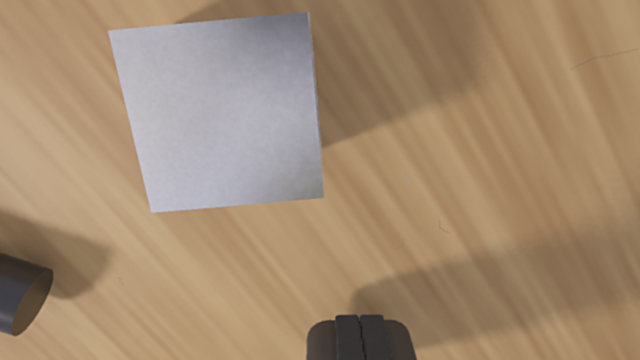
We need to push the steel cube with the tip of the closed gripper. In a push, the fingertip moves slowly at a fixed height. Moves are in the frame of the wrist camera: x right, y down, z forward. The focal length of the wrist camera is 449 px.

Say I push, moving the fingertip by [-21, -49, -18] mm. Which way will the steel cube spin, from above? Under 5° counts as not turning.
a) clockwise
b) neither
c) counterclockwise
b

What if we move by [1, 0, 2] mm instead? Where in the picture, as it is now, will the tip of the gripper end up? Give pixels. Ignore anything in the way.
[359, 348]

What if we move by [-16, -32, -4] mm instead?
[292, 224]

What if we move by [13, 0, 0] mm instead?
[412, 351]
